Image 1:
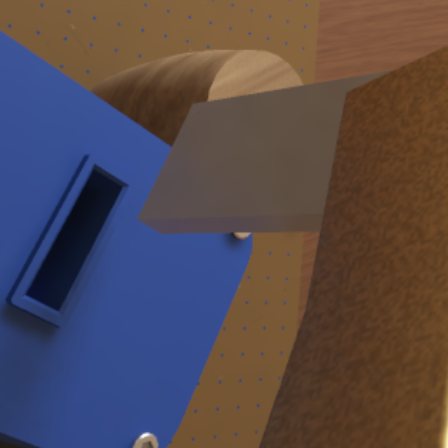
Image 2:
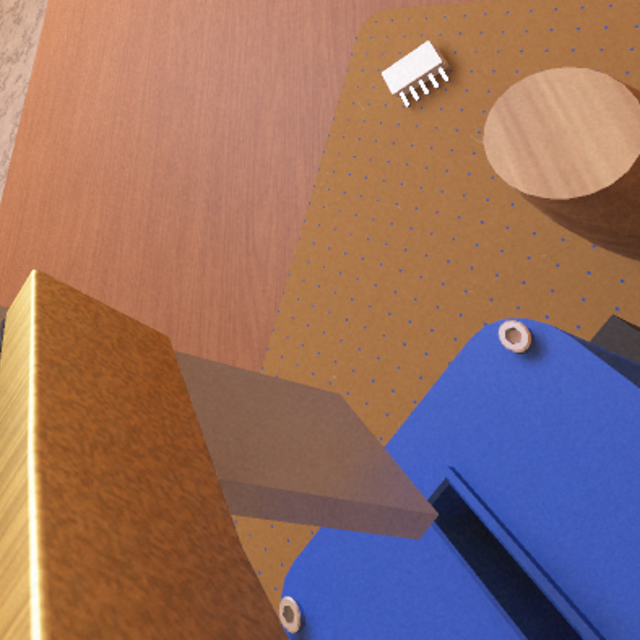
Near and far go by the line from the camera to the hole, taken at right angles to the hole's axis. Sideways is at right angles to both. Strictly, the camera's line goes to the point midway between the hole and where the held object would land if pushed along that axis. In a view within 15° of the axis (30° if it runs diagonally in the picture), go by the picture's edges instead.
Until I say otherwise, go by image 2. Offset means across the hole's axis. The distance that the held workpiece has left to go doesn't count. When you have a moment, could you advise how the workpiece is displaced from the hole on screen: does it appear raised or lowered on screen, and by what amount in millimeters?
Raised, 11.5 mm

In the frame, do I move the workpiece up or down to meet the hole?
down

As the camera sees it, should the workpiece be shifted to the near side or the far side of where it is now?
the near side

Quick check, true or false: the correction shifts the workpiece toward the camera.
True
